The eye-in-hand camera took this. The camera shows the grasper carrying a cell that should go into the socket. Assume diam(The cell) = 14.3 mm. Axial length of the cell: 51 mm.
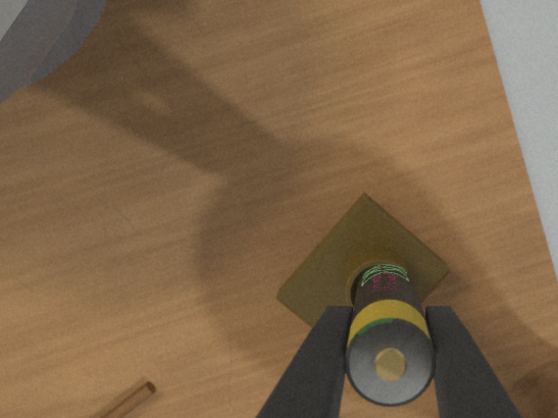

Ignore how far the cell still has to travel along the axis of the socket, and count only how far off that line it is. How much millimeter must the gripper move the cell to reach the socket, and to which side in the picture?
1.7 mm to the left

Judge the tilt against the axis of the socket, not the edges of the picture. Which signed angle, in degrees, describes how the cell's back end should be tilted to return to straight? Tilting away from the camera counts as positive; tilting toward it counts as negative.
+4.9°

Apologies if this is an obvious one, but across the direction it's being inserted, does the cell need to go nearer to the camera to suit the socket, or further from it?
further

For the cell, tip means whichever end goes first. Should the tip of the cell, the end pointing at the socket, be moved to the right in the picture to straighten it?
No

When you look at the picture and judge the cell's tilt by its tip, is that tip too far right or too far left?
The tip is too far right.
